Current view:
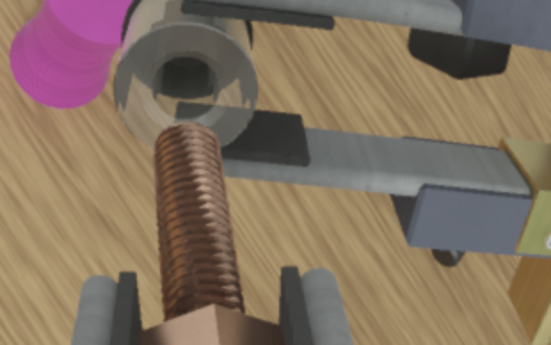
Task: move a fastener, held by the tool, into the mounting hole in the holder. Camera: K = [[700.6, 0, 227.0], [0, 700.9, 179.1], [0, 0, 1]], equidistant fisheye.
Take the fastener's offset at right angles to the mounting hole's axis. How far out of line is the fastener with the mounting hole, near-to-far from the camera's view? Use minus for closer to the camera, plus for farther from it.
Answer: +5.9 mm
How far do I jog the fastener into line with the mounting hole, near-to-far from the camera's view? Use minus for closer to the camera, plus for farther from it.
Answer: -5.9 mm
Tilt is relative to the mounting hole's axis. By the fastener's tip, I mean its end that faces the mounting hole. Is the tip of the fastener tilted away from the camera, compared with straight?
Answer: No
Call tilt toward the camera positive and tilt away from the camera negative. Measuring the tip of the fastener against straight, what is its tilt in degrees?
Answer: +13°
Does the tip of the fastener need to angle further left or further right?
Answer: Further right
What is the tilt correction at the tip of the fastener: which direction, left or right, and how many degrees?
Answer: Right, 5°
